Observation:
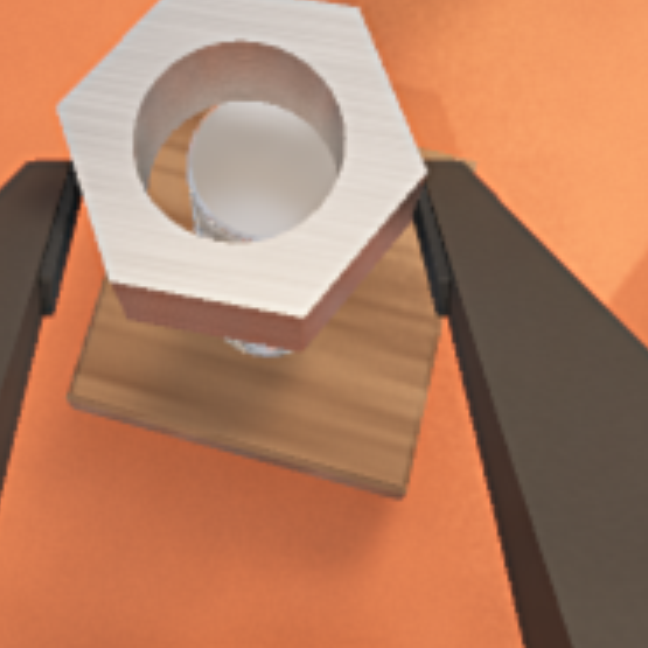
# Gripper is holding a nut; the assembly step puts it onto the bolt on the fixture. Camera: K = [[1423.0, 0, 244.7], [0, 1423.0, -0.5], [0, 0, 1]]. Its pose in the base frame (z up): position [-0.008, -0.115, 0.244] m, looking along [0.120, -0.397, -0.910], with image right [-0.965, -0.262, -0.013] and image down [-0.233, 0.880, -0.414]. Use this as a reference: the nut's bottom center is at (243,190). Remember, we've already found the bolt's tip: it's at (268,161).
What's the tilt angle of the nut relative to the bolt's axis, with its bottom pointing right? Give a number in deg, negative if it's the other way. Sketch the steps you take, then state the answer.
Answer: Bottom at (243,190)
10 mm back along its center line: (241,161)
If it were straight, that would be at (242,162)
The difference has a component of 1.4 px left
At about 9.77 px/mm, that's 1.4 / 9.77 = 0.1 mm
Its tail end leans asin(0.1 / 10) = 1° that way, so its bottom points right
Answer: 1
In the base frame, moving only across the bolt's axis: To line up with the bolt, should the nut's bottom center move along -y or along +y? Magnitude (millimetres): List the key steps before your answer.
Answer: Move right ≈ 2.8 mm, along [-0.96, -0.28, 0.00]
Move to the far side ≈ 6.7 mm, along [0.28, -0.96, 0.00]
y: 2.8 × -0.28 + 6.7 × -0.96 = -7.2 mm
Answer: 7.2 mm -y
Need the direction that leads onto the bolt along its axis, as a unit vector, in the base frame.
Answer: [0.00, 0.00, -1.00]
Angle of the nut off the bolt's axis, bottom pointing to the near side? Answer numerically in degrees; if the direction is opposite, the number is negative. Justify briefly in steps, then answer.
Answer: If it were straight, the nut would be seen about 17° from end-on
It's seen about 17° from end-on
Its tail end leans 17 - 17 = 0°
Answer: 0
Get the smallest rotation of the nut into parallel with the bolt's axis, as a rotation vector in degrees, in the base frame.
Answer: [0, -1, 0]
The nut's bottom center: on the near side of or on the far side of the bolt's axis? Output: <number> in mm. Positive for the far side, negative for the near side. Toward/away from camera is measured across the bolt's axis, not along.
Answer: -6.7
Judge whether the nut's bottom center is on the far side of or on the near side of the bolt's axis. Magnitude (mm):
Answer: 6.7 mm to the near side
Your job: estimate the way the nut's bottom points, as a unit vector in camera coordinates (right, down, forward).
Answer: [0.03, 0.42, 0.91]
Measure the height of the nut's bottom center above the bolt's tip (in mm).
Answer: 10.5
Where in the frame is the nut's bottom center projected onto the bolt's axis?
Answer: (268,131)
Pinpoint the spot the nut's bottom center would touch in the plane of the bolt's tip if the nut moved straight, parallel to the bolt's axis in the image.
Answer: (245,217)
